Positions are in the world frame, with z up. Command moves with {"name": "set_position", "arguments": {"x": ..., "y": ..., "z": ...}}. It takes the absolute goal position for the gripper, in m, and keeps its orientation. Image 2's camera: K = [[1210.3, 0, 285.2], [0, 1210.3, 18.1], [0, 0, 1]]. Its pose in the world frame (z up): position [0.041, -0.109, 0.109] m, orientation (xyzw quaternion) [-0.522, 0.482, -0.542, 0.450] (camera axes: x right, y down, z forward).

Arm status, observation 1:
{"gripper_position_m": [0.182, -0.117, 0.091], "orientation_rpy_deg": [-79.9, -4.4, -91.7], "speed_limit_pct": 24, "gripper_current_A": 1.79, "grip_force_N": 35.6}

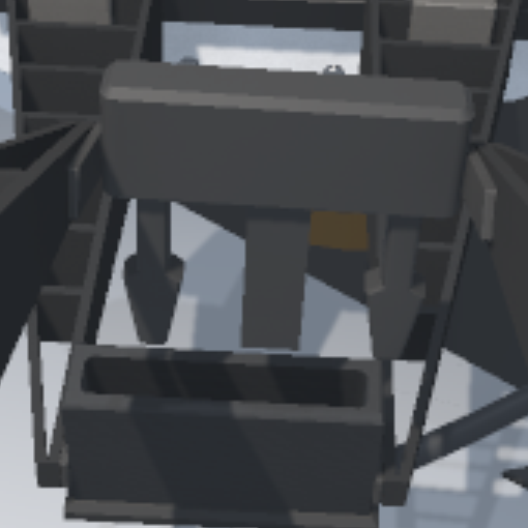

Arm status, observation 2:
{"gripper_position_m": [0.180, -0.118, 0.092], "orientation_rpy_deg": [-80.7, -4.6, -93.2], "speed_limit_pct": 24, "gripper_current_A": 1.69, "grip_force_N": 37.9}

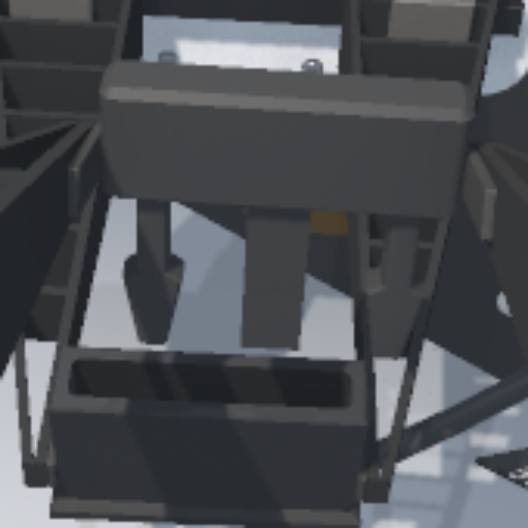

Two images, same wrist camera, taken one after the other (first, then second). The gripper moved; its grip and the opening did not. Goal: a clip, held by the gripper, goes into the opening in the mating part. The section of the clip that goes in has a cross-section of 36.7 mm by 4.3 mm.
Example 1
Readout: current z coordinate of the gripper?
0.092
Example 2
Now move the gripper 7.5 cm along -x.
{"name": "set_position", "arguments": {"x": 0.105, "y": -0.118, "z": 0.092}}
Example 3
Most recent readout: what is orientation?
[-80.7, -4.6, -93.2]
